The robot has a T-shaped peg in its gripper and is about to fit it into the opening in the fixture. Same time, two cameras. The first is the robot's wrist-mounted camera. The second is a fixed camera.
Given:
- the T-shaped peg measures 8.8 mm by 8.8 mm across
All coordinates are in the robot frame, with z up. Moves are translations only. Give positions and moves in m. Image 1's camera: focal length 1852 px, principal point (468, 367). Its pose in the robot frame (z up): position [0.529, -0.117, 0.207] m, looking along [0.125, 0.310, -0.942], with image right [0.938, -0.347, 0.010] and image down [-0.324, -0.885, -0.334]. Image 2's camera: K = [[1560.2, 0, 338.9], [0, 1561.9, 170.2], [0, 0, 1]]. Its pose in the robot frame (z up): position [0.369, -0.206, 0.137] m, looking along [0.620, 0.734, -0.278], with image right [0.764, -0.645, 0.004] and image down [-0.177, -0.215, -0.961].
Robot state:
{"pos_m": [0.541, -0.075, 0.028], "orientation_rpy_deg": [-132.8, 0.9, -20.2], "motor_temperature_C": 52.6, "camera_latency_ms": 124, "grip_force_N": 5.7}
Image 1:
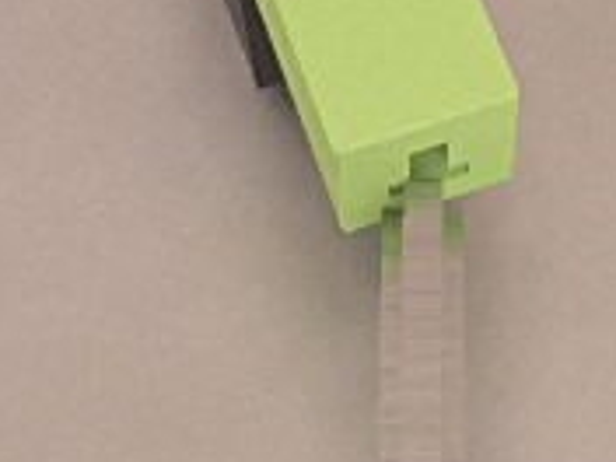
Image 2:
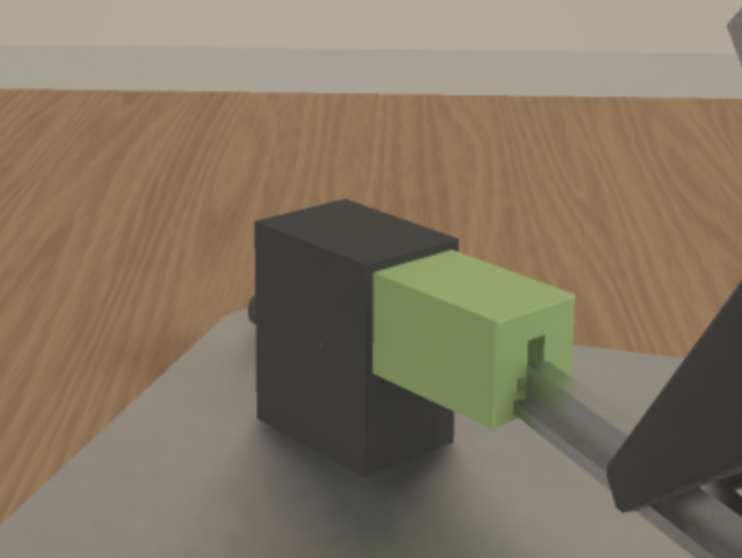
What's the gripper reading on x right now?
0.541
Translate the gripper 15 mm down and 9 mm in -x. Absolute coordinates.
[0.532, -0.075, 0.013]
